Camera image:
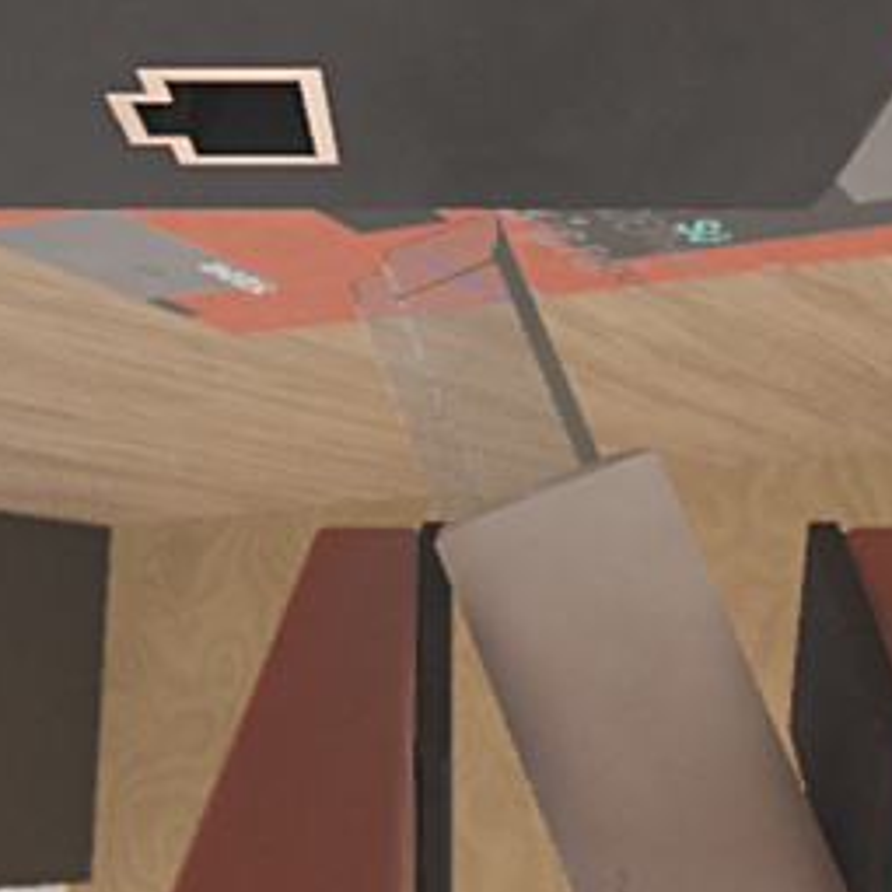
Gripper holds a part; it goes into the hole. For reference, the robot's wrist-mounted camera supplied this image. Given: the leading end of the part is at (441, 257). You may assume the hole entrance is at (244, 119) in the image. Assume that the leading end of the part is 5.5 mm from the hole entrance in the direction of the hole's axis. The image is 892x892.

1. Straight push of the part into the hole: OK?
No. Tilt the part's tail end 21° to the left, pivoting on its leading end. Move the part 11.1 mm to the left and 7.1 mm toward the viewer. Then guide it straight in.
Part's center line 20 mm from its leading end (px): (576, 585)
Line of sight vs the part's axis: 75°
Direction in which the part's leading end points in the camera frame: [-0.37, -0.89, 0.26]
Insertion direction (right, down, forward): [0.00, -0.96, 0.28]
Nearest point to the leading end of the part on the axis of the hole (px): (241, 216)
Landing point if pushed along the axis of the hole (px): (442, 166)
